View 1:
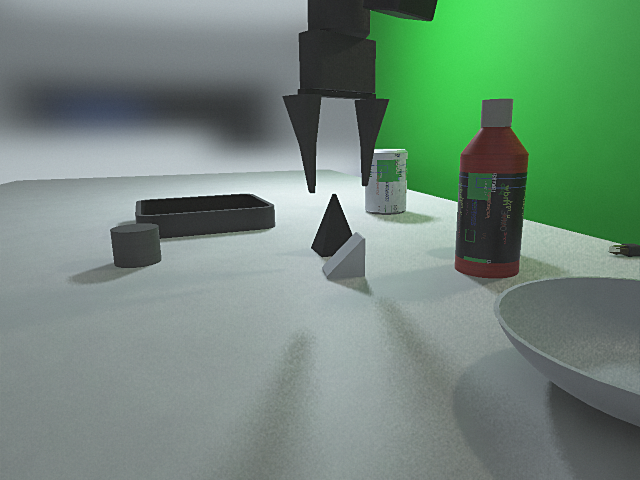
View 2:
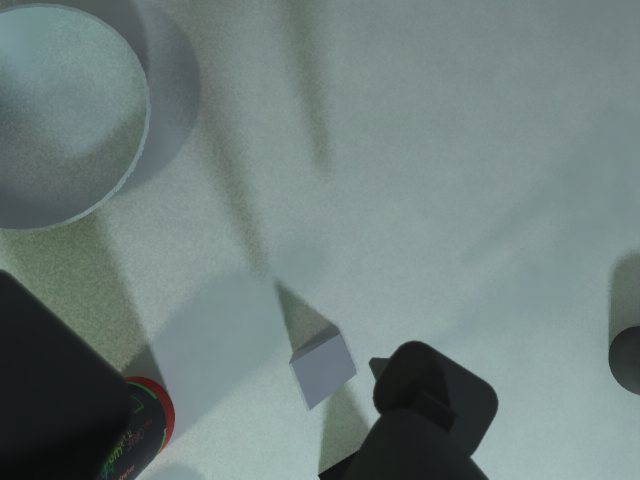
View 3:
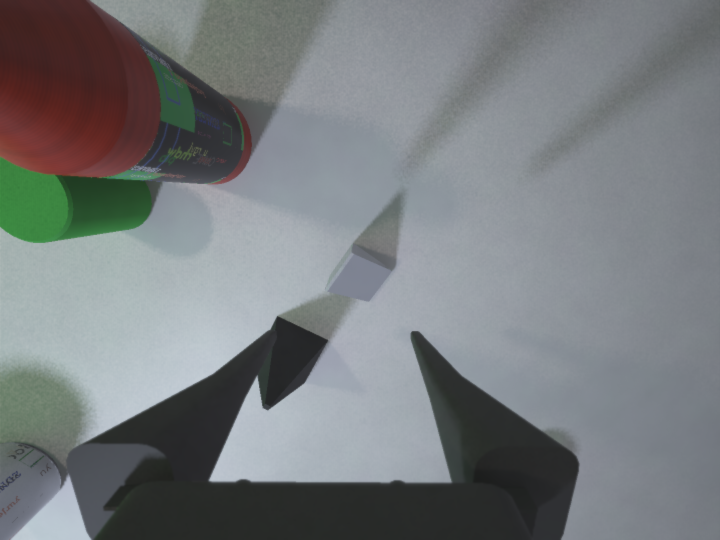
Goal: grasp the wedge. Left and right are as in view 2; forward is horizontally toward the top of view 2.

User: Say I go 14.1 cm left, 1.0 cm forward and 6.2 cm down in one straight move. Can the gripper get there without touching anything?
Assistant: No.
